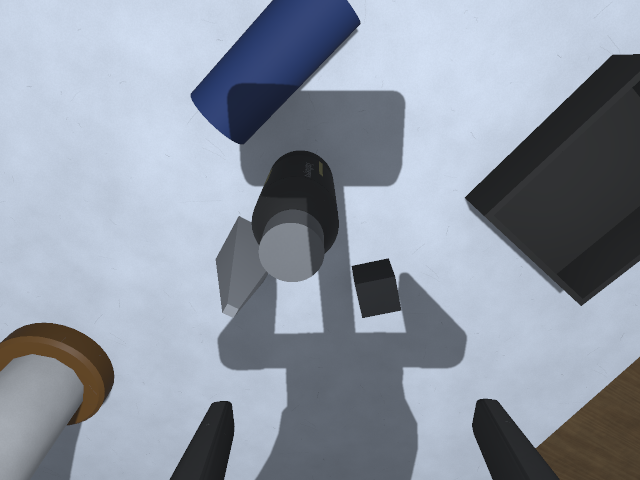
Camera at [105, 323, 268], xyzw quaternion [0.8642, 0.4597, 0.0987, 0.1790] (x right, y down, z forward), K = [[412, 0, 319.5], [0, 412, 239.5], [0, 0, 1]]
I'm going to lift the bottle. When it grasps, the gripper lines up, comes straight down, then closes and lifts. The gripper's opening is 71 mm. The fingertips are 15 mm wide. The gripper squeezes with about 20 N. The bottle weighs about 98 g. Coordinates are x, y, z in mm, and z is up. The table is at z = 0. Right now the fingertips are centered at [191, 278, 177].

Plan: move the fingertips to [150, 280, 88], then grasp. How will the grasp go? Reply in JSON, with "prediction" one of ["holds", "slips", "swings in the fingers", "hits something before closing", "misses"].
{"prediction": "slips"}

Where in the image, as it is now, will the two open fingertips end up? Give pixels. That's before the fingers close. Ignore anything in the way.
[216, 204] and [371, 203]

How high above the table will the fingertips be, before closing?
88 mm

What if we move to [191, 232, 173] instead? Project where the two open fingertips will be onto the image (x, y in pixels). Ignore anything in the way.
[125, 464] and [341, 461]

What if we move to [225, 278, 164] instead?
[300, 445] and [502, 443]
